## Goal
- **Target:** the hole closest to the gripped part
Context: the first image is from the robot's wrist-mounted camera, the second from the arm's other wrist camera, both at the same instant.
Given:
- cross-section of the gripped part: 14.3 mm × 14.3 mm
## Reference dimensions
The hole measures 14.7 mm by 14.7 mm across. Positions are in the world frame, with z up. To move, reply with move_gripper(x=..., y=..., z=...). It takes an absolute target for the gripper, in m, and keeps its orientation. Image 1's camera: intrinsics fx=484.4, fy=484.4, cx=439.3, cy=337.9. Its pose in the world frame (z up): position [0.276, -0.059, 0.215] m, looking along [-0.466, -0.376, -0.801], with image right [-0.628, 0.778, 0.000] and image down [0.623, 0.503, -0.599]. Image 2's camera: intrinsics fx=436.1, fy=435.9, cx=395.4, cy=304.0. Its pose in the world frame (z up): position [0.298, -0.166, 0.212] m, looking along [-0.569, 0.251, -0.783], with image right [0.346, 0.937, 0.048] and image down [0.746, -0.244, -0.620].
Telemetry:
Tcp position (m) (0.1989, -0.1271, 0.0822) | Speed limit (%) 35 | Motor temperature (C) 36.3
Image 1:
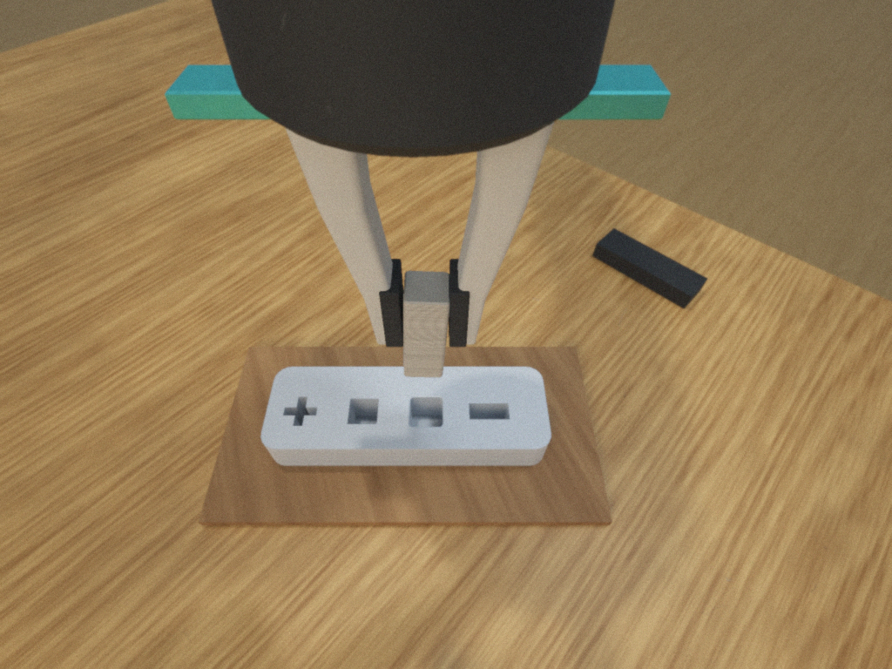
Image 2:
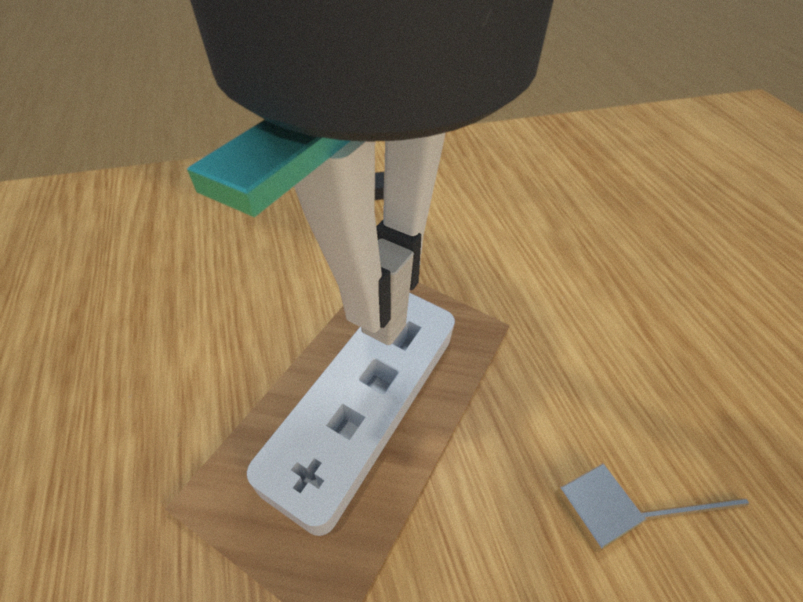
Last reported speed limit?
35%
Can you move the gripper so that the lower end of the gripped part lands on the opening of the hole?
move_gripper(x=0.1976, y=-0.1281, z=0.0408)
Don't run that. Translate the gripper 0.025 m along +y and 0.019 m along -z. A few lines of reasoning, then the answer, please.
Now at (0.1989, -0.1271, 0.0822)
Move by (0.0000, 0.0250, -0.0190)
x: 0.1989 + 0.0000 = 0.1989
y: -0.1271 + 0.0250 = -0.1021
z: 0.0822 - 0.0190 = 0.0632
Final answer: move_gripper(x=0.1989, y=-0.1021, z=0.0632)
